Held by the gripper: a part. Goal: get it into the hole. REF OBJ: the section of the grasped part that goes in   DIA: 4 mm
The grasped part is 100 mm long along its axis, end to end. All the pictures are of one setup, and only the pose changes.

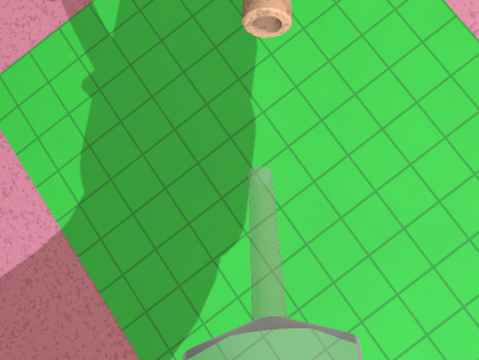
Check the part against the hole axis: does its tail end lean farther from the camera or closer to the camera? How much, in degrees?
6 deg closer
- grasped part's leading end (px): [260, 172]
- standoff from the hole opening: 0.0238 m

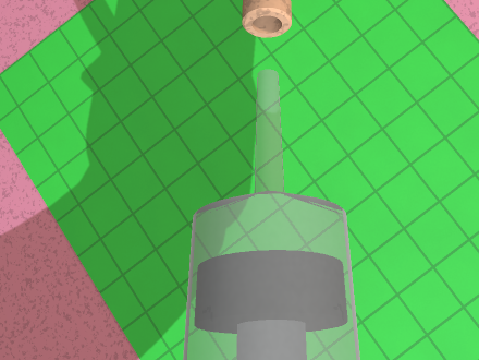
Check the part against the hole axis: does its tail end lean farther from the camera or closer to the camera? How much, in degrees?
0 deg
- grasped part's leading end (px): [267, 74]
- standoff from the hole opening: 0.0092 m

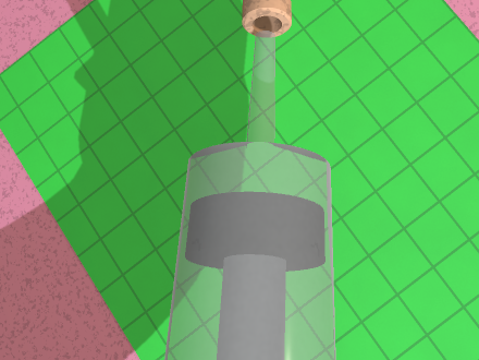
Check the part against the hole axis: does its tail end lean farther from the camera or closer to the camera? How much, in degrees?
3 deg farther
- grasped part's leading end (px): [265, 35]
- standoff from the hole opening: 0.0020 m

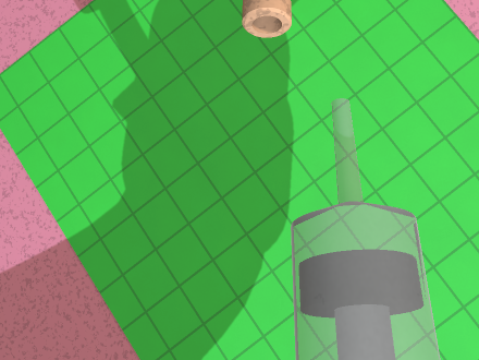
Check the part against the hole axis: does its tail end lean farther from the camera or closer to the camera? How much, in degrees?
0 deg
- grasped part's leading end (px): [340, 102]
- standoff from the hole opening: 0.0056 m

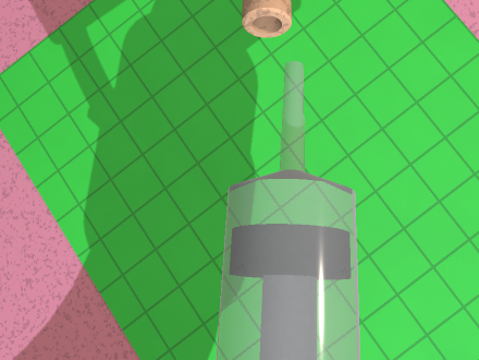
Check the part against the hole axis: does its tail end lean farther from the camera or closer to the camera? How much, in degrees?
8 deg farther
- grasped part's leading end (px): [294, 64]
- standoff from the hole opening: 0.0019 m

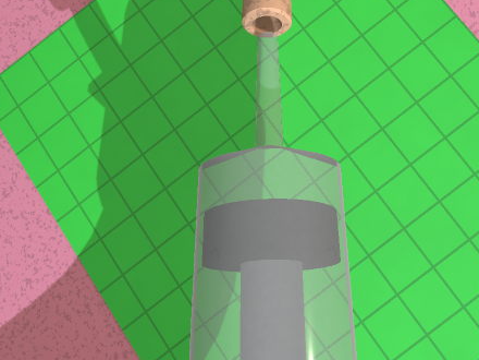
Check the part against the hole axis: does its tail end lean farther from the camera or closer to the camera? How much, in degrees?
5 deg farther
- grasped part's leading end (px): [267, 36]
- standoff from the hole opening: 0.0023 m

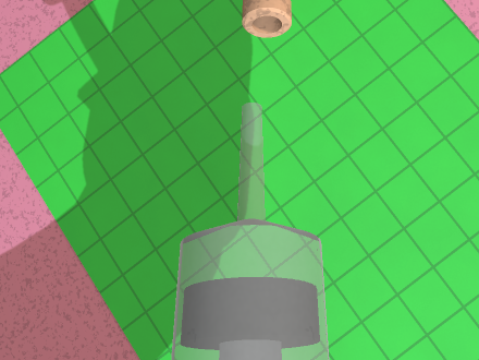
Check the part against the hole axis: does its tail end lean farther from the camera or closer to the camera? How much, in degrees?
0 deg
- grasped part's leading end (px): [251, 107]
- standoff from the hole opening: 0.0102 m

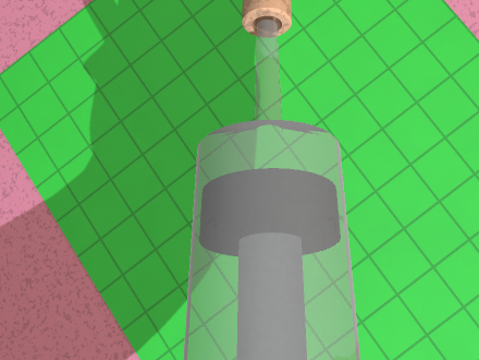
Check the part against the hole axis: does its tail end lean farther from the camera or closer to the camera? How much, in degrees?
0 deg
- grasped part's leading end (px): [266, 25]
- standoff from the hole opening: 0.0002 m
